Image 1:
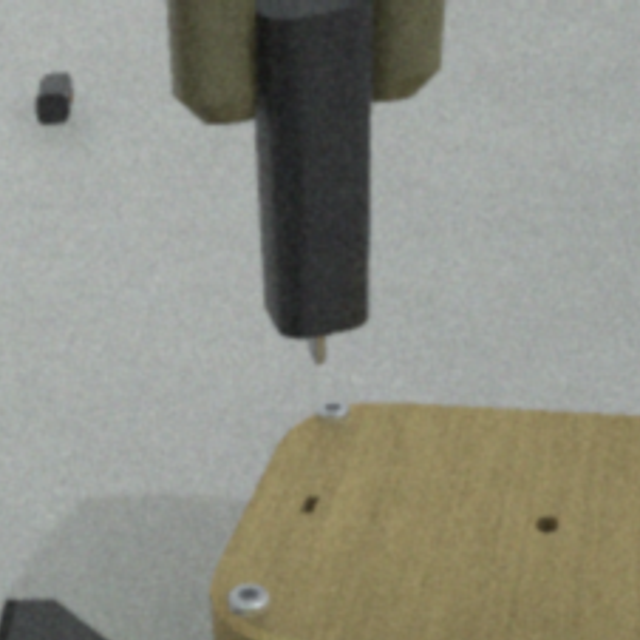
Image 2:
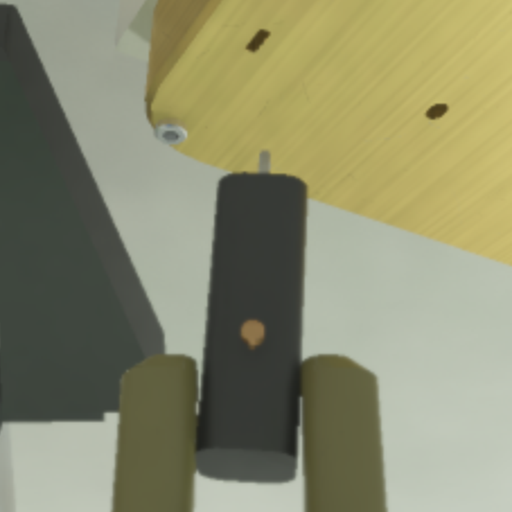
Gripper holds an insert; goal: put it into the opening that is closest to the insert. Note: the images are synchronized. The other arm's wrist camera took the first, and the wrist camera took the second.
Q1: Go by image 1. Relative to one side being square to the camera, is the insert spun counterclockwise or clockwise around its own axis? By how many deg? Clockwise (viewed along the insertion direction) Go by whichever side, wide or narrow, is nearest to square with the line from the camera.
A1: Hard to tell from this view: probably between 10 degrees clockwise and 28 degrees counterclockwise. I'd look again from closer, or from another side.
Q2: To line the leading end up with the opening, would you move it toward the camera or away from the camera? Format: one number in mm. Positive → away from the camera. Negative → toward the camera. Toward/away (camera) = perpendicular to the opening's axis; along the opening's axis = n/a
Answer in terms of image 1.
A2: -0.9
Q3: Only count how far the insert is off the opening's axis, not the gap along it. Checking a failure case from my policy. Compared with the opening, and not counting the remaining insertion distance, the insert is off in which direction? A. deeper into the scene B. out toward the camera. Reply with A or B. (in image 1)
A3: A
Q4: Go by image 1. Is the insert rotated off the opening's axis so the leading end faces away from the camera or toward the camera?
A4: Away
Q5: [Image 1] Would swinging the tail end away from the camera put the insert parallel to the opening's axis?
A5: Yes
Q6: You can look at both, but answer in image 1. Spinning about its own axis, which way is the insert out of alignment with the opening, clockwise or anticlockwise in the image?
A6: It's out anticlockwise.
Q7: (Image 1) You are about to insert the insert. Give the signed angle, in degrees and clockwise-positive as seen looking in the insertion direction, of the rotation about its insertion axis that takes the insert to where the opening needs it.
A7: +29°
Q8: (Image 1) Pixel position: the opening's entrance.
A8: (309, 504)
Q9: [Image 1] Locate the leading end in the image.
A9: (316, 358)
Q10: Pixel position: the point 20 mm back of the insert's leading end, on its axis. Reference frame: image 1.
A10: (312, 155)
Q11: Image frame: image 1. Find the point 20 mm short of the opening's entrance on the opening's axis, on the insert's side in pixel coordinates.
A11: (307, 330)
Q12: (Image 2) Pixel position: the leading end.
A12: (265, 157)
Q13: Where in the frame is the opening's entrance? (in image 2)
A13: (257, 41)
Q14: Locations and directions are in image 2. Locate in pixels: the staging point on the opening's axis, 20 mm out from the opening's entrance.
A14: (253, 187)
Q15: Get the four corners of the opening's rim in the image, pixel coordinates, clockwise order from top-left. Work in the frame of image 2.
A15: (260, 28), (271, 32), (255, 53), (244, 49)
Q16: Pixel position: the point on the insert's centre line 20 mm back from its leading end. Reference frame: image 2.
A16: (254, 335)
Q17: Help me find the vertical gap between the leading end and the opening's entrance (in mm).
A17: 16.6
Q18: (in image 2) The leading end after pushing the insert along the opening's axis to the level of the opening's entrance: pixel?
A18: (267, 37)
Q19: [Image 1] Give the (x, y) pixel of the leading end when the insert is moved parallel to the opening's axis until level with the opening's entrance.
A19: (317, 499)
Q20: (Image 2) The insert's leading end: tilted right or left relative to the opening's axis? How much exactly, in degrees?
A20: 2 degrees right
